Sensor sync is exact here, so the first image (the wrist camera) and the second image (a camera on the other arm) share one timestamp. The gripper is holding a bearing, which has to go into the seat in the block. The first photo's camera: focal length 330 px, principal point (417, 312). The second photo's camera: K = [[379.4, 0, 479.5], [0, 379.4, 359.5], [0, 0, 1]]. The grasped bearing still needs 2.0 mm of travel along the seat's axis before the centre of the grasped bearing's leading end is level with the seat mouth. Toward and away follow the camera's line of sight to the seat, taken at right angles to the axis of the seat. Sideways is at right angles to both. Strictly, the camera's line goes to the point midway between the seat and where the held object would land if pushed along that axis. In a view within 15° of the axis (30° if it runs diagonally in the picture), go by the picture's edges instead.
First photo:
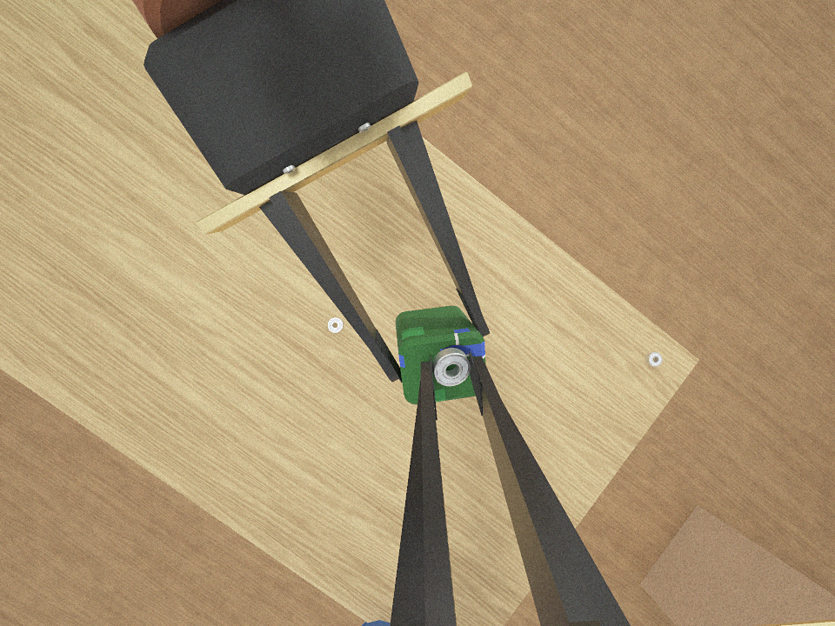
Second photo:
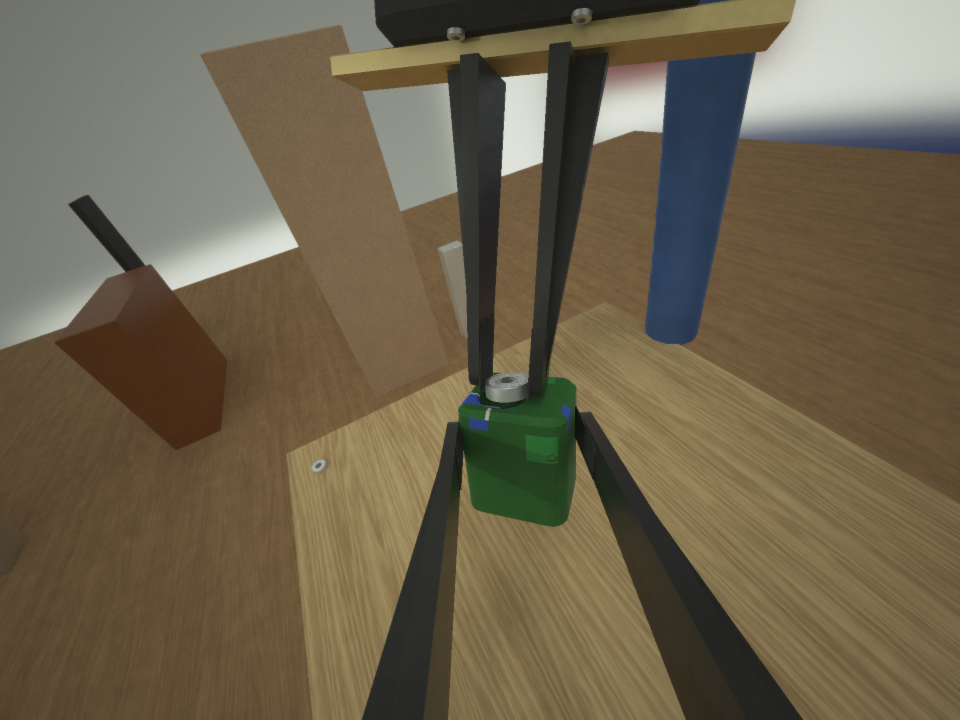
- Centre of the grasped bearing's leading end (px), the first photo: (449, 364)
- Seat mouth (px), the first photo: (455, 363)
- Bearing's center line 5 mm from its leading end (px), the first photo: (452, 369)
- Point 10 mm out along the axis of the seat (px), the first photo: (460, 372)
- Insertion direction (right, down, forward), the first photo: [-0.10, -0.29, 0.95]
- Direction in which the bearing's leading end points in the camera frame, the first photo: [-0.18, -0.38, 0.91]
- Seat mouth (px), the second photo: (502, 395)
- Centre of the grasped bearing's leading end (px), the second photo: (509, 392)
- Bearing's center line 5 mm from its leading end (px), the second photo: (507, 381)
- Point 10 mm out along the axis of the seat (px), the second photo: (500, 373)
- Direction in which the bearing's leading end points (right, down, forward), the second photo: [0.12, 0.95, 0.29]
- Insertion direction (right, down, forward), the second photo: [0.10, 0.91, 0.41]
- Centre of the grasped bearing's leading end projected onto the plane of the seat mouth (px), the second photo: (509, 397)
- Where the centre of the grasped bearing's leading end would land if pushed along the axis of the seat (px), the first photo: (448, 362)
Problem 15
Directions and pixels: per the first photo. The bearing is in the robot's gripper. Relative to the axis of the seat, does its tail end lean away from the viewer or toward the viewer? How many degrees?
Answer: Away, 7 degrees
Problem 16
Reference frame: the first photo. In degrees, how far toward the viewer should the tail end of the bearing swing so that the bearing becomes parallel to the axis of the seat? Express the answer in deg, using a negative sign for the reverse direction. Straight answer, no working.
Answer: 7
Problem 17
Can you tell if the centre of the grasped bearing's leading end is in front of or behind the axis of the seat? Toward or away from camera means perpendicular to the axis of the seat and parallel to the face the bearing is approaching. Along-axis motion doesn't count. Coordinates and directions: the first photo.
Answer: In front
